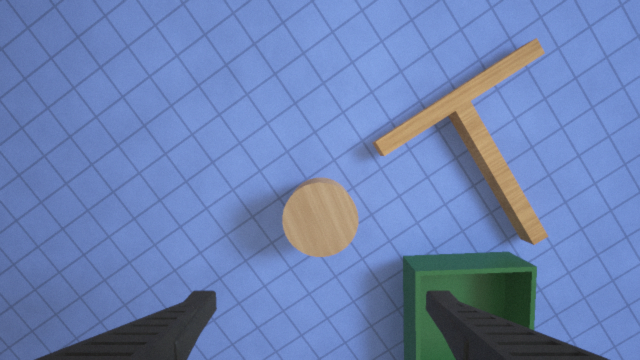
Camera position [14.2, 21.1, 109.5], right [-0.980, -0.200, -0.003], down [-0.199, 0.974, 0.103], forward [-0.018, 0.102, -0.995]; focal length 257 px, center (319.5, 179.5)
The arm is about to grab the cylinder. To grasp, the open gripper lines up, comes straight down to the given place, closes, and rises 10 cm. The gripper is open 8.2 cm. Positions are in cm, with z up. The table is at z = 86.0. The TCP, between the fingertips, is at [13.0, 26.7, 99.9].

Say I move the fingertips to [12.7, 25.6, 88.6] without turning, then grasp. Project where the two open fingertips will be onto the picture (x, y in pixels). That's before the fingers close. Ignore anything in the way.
[277, 210] and [376, 210]

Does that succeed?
Yes
